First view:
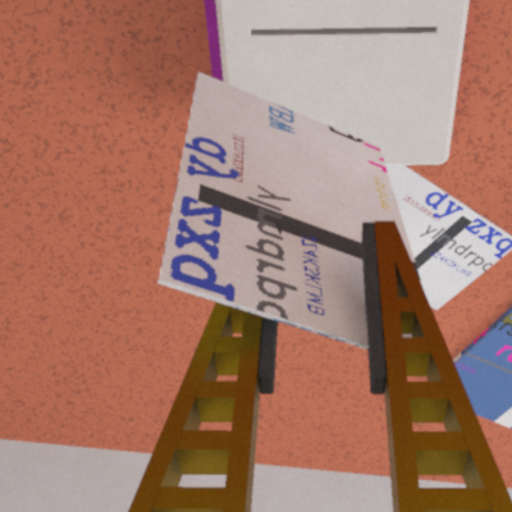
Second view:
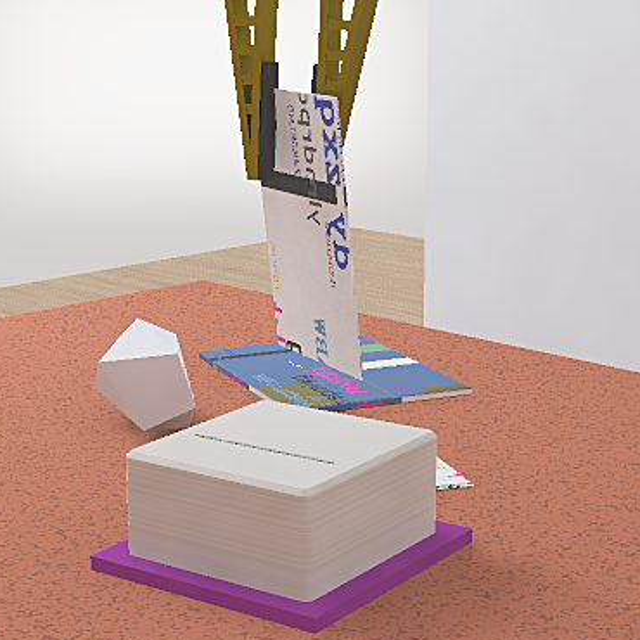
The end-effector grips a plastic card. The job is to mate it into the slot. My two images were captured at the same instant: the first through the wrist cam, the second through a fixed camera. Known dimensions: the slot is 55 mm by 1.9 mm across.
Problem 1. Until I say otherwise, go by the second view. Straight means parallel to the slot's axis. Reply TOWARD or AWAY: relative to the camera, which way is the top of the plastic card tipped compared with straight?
TOWARD
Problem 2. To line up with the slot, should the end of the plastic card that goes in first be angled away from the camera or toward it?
toward
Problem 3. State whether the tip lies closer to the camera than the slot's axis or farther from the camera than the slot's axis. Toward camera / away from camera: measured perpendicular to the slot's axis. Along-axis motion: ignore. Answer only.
Closer
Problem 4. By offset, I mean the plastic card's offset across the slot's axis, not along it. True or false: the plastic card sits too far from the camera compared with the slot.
False
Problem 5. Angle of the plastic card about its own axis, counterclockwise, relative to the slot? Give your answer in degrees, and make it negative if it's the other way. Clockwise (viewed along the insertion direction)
-27
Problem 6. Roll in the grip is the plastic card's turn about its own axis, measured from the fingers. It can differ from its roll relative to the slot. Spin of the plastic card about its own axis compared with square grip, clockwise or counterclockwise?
Clockwise
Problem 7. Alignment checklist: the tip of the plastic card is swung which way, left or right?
right
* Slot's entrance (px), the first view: [343, 31]
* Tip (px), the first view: [292, 111]
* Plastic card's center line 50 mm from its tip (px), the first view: [301, 213]
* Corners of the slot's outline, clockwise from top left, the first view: [252, 30], [435, 27], [434, 33], [252, 36]
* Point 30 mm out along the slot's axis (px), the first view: [349, 80]
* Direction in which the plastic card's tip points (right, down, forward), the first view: [-0.07, -0.53, 0.85]
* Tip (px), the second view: [319, 361]
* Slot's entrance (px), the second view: [263, 448]
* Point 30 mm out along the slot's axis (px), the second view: [262, 358]
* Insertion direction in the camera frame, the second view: [0.03, 0.96, 0.28]
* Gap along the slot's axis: 29.1 mm
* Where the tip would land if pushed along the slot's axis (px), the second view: [319, 448]
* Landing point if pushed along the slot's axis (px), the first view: [292, 62]
